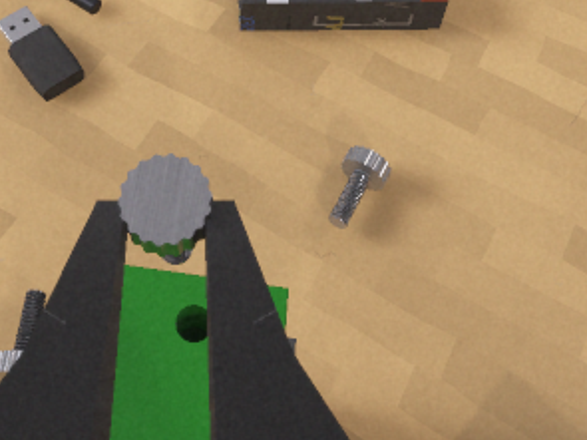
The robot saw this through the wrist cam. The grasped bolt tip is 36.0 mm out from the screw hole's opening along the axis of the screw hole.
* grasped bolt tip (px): (176, 248)
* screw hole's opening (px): (194, 323)
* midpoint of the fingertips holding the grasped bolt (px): (165, 215)
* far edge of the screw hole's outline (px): (193, 304)
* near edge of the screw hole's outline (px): (194, 342)
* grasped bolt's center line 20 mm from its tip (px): (166, 205)
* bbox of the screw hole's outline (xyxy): [175, 304, 212, 342]
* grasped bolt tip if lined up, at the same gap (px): (194, 247)
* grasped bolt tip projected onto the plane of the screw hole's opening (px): (177, 324)
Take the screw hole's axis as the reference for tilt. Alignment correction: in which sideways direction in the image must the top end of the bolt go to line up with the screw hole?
Right
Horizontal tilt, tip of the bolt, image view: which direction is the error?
Right
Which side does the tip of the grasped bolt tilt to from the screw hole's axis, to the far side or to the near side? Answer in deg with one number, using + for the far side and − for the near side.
5
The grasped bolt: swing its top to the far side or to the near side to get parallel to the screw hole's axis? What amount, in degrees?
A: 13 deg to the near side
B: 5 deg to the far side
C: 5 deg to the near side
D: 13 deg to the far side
B
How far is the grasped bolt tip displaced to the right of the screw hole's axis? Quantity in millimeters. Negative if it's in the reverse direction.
-3.2
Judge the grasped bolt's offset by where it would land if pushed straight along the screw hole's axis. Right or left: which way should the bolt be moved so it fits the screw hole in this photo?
right
